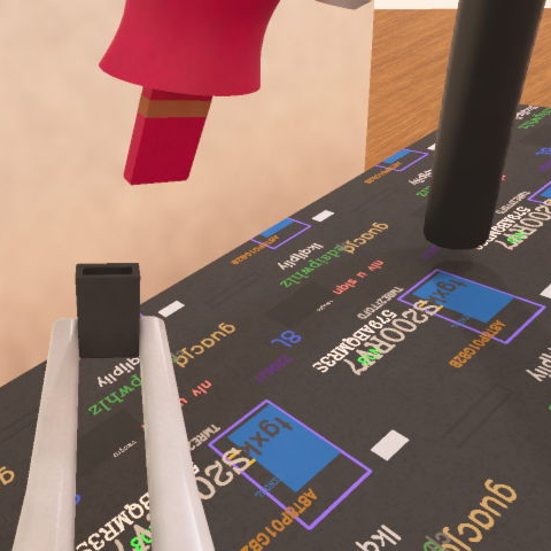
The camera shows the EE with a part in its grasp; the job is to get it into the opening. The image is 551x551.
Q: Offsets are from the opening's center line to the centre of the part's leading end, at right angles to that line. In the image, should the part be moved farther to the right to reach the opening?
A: No

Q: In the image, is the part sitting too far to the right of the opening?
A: Yes

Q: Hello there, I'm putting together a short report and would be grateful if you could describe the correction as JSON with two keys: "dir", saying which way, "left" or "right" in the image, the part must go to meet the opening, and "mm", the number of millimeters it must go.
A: {"dir": "left", "mm": 8.7}

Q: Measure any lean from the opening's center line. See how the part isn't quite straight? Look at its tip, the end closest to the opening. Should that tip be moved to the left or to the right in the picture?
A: Right

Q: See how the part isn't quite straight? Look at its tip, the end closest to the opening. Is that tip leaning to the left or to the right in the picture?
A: Left

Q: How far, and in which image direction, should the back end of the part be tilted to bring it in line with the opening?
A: 12° to the left

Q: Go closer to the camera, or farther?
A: Farther.

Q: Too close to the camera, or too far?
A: Too close.

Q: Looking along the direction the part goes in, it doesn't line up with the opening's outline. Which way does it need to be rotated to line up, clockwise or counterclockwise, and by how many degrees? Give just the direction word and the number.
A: clockwise 29

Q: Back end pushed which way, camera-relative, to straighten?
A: Away from the camera.

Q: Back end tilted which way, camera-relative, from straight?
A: Toward the camera.

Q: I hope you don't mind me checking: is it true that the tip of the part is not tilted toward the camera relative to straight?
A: Yes
